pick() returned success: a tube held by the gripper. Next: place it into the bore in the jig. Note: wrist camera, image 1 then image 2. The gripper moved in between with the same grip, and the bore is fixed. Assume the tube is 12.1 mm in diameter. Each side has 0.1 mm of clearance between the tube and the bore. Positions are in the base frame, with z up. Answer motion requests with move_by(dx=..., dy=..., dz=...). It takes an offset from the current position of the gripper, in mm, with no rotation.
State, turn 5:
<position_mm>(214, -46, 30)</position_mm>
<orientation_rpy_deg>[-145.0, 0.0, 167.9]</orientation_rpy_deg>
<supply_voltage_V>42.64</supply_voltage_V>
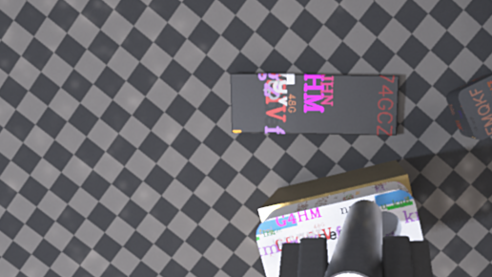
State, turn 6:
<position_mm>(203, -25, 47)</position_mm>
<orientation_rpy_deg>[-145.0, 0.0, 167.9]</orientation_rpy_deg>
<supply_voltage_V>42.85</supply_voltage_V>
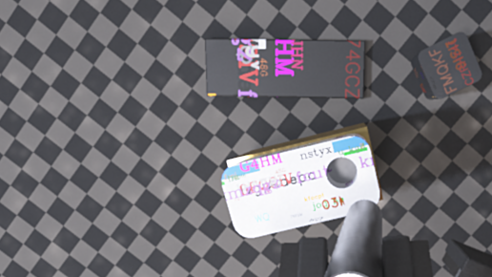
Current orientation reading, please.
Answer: [-145.0, 0.0, 167.9]
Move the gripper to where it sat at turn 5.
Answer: move_by(dx=11, dy=-21, dz=-17)
